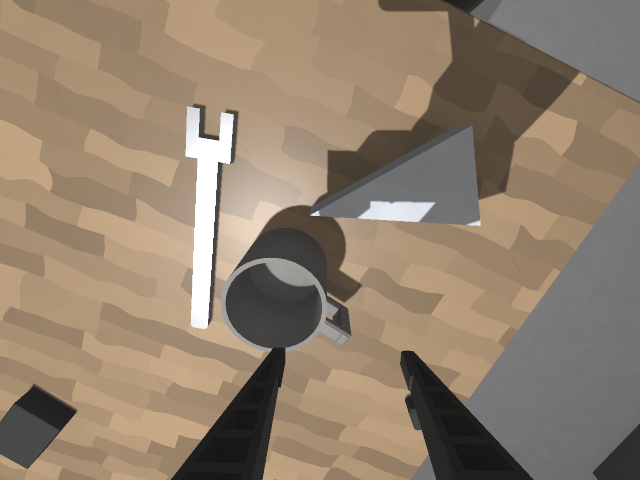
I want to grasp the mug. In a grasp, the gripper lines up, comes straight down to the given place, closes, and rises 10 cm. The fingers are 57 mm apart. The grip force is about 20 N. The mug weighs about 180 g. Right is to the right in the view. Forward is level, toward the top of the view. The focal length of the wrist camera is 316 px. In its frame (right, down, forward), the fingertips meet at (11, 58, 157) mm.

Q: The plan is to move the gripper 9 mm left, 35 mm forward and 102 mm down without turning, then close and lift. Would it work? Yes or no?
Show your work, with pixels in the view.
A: Open fingertips: (288, 230) and (362, 231)
Their height above the table: 42 mm
Way in: clear.
Between the pads: nothing. They close 6 mm to the side of it.
Answer: No
